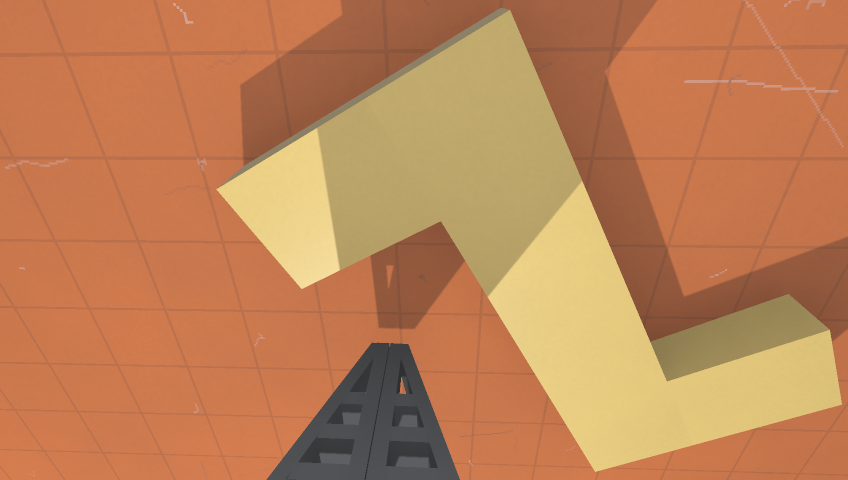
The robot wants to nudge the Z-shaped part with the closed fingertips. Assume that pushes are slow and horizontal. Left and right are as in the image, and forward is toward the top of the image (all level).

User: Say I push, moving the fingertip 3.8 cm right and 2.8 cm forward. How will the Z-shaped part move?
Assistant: It slides, and turns clockwise by about 15° (seen from above).
